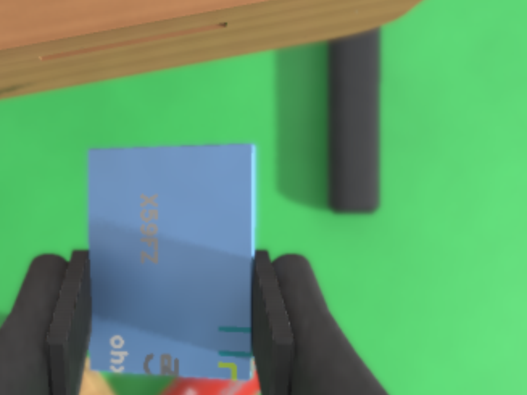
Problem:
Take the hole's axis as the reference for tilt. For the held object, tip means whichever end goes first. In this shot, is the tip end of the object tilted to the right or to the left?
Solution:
It's tilted to the right.
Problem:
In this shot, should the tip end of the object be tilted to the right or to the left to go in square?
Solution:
It should be tilted to the left.
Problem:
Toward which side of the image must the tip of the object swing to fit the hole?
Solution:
Left
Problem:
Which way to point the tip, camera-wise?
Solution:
Toward the camera.
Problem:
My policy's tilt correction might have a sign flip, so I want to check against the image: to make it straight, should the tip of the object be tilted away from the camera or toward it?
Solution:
The tip should be tilted toward the camera.
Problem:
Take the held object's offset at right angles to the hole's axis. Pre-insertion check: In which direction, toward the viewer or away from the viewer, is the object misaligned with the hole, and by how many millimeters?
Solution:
Away from the viewer, 4.5 mm
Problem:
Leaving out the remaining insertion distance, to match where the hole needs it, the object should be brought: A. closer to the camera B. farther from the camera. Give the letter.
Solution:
A
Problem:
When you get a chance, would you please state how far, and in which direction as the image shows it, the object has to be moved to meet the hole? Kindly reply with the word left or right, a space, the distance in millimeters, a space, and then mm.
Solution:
left 2.3 mm
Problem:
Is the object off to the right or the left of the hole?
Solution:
It's off to the right.
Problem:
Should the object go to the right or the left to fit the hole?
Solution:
It should go to the left.
